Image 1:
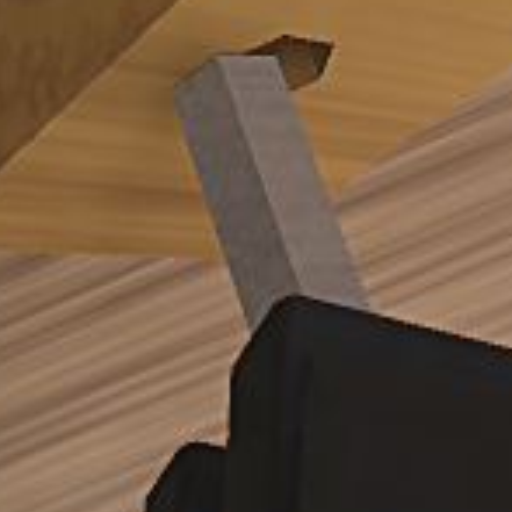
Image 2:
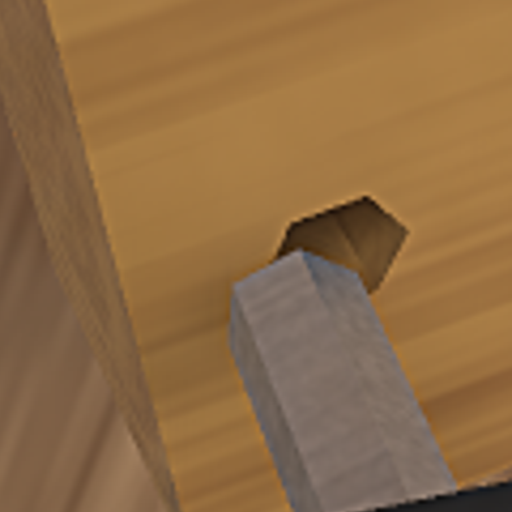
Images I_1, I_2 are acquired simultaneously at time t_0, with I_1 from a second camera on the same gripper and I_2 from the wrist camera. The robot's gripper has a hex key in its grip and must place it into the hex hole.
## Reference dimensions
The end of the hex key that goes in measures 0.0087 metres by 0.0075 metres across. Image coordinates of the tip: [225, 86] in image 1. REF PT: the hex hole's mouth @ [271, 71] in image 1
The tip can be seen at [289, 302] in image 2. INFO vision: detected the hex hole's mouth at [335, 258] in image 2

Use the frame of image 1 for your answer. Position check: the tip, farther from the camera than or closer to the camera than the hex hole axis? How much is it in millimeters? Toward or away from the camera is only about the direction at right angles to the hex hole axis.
Closer, 2 mm

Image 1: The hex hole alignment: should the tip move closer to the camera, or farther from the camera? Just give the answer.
Farther

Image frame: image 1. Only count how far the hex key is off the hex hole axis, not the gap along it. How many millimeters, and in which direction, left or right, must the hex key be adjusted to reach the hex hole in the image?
3 mm, right

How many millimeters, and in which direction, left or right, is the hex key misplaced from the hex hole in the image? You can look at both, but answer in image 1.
3 mm, left

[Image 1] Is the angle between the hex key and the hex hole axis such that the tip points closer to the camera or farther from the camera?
Farther

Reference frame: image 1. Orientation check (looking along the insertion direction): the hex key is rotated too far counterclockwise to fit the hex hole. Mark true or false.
True

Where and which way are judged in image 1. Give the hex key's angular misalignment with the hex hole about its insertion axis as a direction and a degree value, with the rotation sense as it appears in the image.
anticlockwise 16 deg
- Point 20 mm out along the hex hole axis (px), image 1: [360, 332]
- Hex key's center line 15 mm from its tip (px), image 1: [290, 268]
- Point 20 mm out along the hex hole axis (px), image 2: [480, 509]
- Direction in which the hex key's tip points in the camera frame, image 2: [-0.32, -0.71, 0.63]
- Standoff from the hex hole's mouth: 1 mm
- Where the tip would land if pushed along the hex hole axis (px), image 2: [285, 294]
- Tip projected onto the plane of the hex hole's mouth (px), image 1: [222, 77]

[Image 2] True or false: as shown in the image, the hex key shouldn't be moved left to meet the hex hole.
True

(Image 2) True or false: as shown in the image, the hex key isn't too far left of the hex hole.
False

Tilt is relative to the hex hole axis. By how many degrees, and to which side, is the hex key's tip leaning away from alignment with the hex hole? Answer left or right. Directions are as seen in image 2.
4 degrees, right

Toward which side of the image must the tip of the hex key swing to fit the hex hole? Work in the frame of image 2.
Left
